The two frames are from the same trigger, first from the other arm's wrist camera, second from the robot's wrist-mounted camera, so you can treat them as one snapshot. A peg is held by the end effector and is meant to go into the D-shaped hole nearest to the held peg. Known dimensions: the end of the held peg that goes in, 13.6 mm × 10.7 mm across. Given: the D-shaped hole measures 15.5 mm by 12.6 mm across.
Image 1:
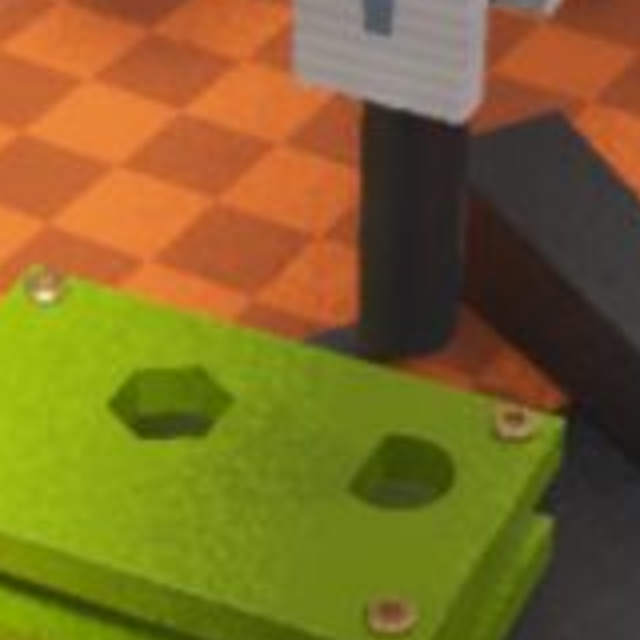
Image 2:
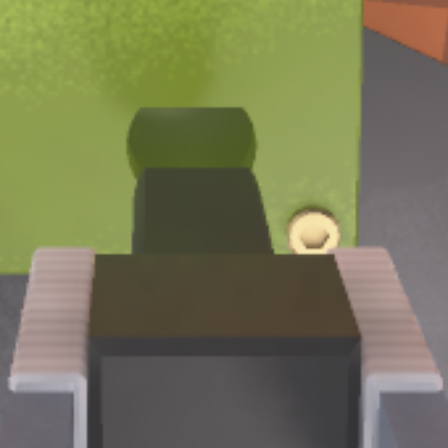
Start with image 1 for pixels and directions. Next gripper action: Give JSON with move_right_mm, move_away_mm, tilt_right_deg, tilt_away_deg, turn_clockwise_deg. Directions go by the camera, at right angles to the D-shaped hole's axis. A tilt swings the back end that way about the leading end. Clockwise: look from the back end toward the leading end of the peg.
{"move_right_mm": 0.0, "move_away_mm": 0.0, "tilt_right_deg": 0, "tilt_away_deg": 0, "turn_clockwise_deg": 0}
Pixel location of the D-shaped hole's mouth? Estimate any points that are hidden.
[398, 471]
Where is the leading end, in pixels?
[403, 327]
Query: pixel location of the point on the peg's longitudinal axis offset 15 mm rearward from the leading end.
[407, 222]
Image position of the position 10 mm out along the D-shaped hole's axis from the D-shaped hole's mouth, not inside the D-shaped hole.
[400, 411]
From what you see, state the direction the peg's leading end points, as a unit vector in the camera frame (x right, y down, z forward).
[-0.01, 0.64, 0.76]
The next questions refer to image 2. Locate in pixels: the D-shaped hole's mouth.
[191, 146]
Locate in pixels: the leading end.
[197, 202]
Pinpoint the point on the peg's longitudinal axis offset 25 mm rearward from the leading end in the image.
[205, 280]
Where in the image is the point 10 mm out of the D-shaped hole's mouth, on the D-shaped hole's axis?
[193, 169]
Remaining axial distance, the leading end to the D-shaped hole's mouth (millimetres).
23 mm
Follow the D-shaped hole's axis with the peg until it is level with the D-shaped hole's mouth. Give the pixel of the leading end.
[191, 146]
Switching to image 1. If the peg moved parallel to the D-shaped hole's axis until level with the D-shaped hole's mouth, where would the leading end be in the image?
[398, 471]
